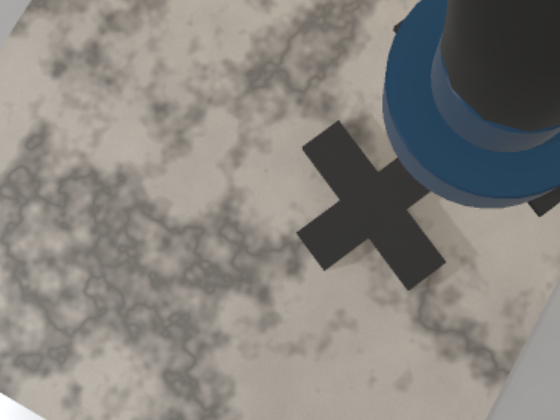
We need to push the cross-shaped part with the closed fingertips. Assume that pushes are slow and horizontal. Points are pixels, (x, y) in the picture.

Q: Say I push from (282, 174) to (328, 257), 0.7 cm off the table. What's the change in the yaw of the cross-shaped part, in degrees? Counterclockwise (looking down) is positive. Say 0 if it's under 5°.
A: 31
